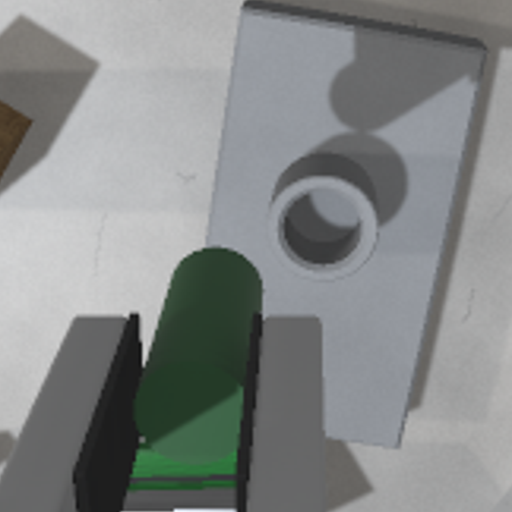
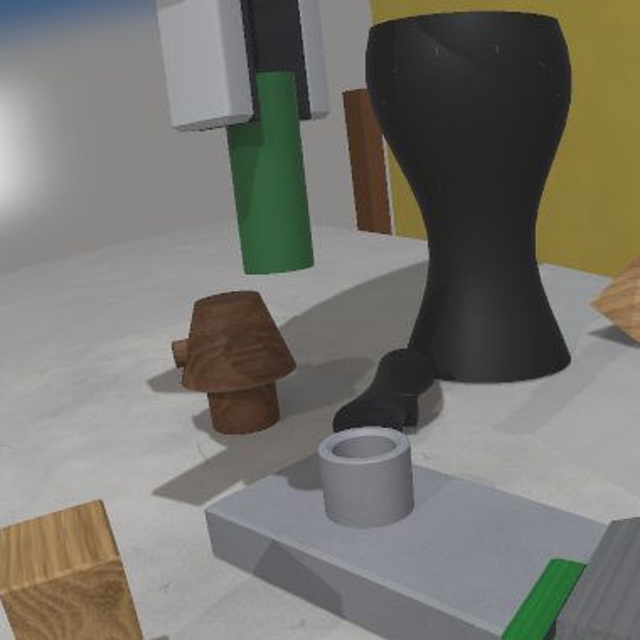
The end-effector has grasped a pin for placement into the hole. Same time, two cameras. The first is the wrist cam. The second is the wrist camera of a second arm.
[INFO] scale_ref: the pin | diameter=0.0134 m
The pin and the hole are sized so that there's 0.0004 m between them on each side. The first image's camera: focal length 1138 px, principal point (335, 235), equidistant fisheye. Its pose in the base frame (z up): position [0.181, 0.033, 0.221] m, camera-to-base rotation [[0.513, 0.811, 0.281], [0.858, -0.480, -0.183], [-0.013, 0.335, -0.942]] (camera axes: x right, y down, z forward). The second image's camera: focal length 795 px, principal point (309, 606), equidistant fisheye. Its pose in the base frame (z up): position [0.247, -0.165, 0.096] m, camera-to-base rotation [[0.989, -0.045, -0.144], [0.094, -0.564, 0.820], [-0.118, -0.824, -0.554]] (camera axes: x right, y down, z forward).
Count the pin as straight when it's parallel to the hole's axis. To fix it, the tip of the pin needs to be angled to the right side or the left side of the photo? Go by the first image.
It needs to be angled to the right side.
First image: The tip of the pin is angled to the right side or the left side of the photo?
It is angled to the left side.
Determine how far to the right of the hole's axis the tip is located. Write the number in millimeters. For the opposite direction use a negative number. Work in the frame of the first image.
-14.9
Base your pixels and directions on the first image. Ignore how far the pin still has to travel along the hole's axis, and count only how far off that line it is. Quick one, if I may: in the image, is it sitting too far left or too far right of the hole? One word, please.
left
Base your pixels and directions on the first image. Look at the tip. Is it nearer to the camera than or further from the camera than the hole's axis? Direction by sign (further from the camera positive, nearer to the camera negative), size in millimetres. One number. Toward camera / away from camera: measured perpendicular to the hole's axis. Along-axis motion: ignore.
-2.6
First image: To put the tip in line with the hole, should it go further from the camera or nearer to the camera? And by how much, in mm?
further, 2.6 mm
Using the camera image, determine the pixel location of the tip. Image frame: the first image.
(216, 290)
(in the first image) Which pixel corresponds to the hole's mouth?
(322, 230)
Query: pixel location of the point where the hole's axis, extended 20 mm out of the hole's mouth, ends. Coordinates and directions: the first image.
(319, 270)
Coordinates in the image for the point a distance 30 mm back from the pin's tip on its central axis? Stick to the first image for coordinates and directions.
(197, 385)
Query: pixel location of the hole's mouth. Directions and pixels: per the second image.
(363, 443)
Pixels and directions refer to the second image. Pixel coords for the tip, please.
(279, 268)
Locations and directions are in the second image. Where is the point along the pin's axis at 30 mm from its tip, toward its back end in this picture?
(261, 114)
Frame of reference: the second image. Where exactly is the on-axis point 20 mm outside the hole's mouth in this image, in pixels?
(354, 355)
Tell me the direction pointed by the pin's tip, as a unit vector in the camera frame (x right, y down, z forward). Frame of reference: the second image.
[0.10, 0.84, 0.53]
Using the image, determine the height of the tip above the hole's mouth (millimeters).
41.5 mm
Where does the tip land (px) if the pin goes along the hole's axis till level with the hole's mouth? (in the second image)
(305, 464)
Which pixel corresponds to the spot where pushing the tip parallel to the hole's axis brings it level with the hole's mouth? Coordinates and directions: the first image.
(242, 201)
